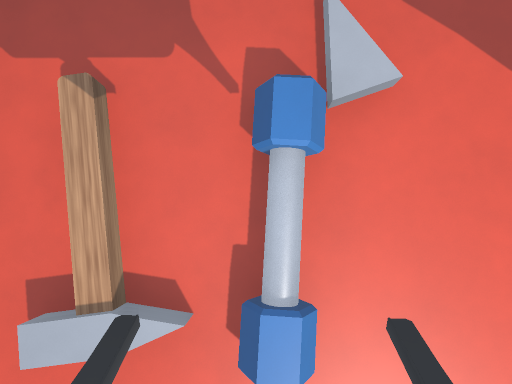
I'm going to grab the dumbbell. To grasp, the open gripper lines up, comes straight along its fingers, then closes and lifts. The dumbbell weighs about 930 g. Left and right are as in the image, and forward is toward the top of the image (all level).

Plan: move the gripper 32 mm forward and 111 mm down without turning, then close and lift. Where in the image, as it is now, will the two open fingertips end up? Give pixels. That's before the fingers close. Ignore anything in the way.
(203, 219) and (320, 220)

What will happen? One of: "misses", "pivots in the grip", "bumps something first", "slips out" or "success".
success

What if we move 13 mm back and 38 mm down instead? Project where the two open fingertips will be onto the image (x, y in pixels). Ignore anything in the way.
(171, 324) and (353, 327)

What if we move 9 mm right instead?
(168, 320) and (416, 323)

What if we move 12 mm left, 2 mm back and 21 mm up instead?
(58, 353) and (369, 358)

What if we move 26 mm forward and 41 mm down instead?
(175, 231) and (349, 232)

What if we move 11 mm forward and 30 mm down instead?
(168, 269) and (357, 270)

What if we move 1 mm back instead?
(139, 323) and (386, 326)
